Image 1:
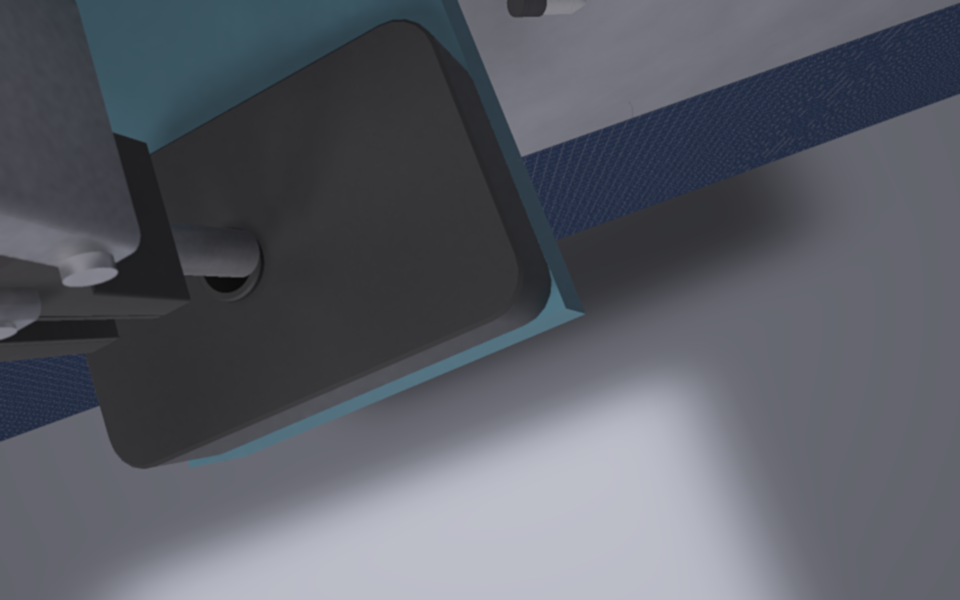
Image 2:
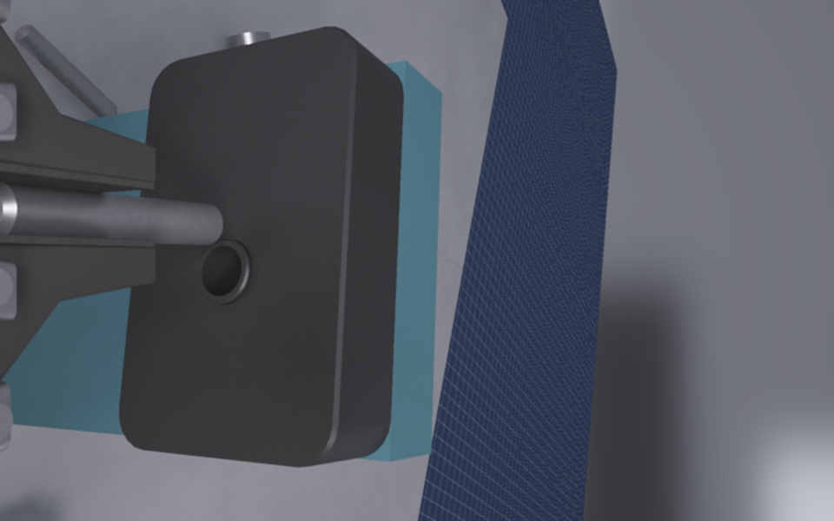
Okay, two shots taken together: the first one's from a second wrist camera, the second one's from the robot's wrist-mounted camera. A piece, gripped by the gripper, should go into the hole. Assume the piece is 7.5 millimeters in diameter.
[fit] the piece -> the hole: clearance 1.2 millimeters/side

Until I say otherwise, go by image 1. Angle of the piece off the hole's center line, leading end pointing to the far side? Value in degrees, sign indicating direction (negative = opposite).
-8
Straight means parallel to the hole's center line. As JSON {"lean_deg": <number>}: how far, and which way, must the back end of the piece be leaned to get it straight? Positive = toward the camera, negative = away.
{"lean_deg": 8}
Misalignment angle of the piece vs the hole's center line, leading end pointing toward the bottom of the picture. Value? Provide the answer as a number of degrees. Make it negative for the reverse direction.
-5
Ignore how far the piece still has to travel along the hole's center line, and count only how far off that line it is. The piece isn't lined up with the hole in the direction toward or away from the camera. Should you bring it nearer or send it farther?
Farther
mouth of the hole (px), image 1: (226, 264)
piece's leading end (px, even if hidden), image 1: (245, 253)
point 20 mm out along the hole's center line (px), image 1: (144, 249)
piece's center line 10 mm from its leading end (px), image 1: (198, 250)
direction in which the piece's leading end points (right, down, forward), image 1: [0.45, 0.00, 0.90]
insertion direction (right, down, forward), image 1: [0.31, 0.06, 0.95]
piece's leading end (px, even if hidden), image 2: (211, 224)
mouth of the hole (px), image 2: (221, 270)
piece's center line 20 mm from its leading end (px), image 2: (123, 218)
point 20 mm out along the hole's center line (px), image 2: (139, 253)
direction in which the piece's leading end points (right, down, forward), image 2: [0.45, 0.00, 0.90]
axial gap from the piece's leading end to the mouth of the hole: 6 mm
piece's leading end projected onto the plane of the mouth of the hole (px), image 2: (233, 231)
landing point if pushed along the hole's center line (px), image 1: (267, 258)
